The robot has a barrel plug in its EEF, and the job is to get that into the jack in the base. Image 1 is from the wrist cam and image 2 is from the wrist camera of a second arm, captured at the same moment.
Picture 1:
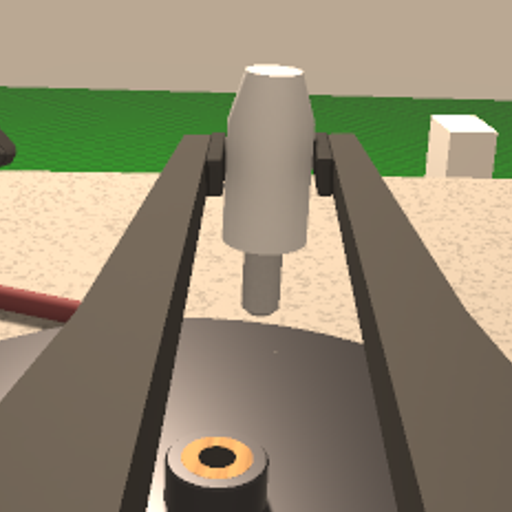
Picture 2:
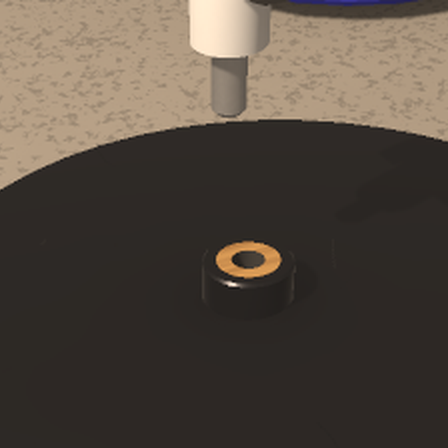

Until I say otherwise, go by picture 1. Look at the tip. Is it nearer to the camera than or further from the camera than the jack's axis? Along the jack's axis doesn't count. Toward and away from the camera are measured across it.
further
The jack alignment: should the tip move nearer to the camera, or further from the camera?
nearer
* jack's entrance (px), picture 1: x=217, y=457
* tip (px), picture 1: x=259, y=310
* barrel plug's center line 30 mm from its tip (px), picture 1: x=272, y=107
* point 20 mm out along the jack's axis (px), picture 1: x=222, y=335
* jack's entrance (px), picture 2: x=248, y=259
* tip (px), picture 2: x=229, y=112
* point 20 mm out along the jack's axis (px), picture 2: x=251, y=146
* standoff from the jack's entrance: 23.7 mm
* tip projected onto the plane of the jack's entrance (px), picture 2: x=227, y=247
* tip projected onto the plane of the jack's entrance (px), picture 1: x=251, y=455
